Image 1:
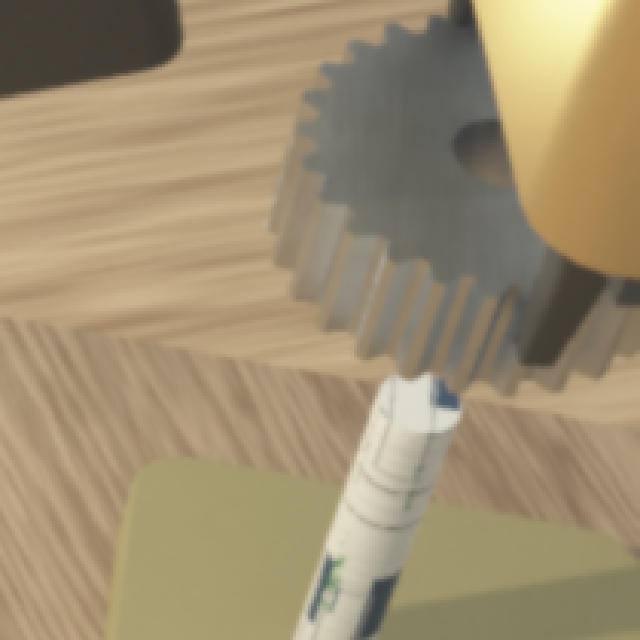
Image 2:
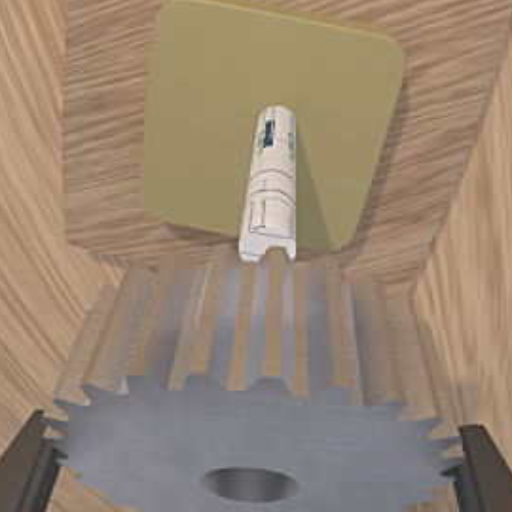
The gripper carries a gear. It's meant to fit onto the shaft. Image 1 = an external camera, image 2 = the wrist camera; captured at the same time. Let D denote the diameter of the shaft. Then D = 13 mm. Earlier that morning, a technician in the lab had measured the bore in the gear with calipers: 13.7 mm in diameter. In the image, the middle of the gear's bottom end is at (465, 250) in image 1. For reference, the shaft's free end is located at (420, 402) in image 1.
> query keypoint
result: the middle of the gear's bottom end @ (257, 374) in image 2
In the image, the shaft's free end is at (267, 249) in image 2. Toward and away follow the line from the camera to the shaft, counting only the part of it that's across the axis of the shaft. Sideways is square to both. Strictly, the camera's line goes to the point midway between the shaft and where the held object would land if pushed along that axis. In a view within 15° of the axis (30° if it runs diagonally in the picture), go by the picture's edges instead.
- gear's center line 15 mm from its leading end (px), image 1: (489, 182)
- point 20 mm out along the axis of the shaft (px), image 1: (449, 320)
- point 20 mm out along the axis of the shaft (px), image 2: (262, 313)
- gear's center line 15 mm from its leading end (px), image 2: (252, 449)
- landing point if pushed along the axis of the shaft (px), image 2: (267, 245)
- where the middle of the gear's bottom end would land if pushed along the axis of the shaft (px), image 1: (411, 401)
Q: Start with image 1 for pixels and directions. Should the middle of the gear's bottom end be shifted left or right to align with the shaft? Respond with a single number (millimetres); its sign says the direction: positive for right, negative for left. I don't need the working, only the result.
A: +1
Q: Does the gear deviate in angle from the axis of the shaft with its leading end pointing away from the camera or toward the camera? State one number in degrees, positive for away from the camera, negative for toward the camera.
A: +0.1
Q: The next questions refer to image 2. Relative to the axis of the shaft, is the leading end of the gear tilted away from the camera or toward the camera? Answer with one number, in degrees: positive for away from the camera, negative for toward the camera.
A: 0.0
